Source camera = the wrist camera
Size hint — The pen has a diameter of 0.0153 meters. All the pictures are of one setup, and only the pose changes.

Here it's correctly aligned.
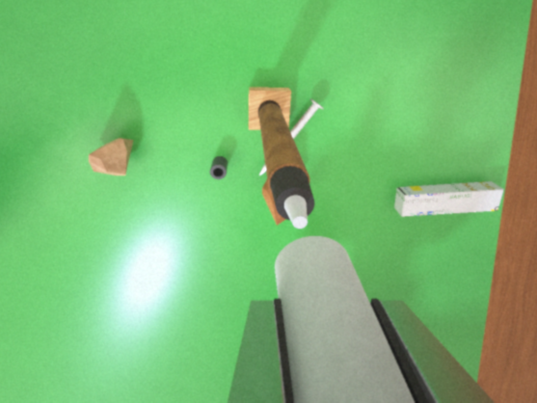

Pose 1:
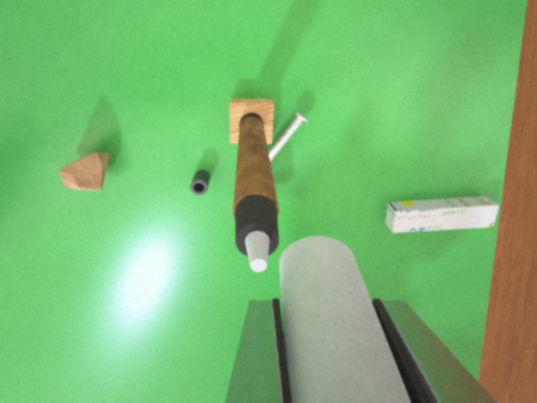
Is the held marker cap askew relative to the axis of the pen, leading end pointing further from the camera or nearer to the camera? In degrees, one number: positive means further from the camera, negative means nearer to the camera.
-1

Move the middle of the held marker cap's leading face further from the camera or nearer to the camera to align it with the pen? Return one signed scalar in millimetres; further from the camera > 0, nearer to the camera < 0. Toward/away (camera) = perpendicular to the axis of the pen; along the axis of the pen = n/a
2
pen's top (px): (258, 265)

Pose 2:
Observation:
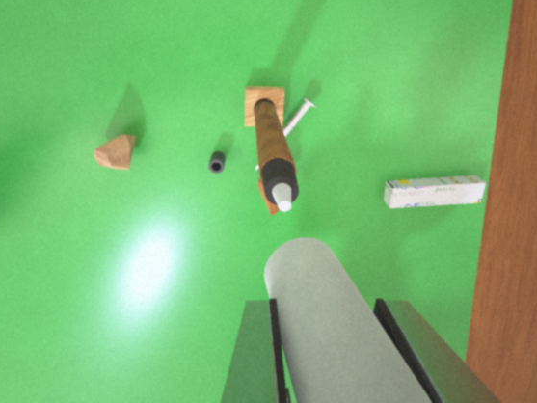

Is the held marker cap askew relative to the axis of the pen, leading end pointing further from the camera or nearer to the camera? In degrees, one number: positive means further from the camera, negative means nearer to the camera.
5

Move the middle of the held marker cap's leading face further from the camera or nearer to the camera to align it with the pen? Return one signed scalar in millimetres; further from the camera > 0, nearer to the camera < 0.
2
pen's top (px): (284, 206)

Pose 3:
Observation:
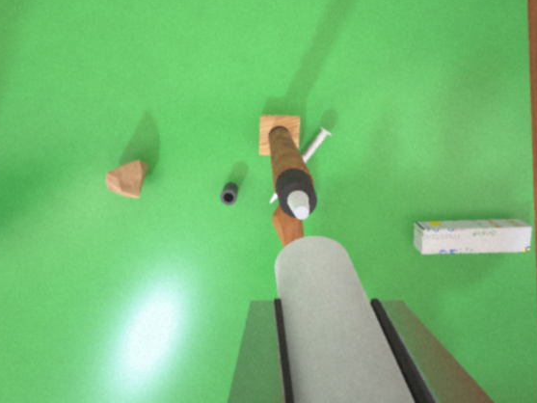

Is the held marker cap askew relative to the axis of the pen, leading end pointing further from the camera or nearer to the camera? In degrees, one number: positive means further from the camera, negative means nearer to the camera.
-11

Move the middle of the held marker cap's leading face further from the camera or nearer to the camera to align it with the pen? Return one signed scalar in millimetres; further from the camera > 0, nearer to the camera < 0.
-4
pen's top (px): (301, 212)
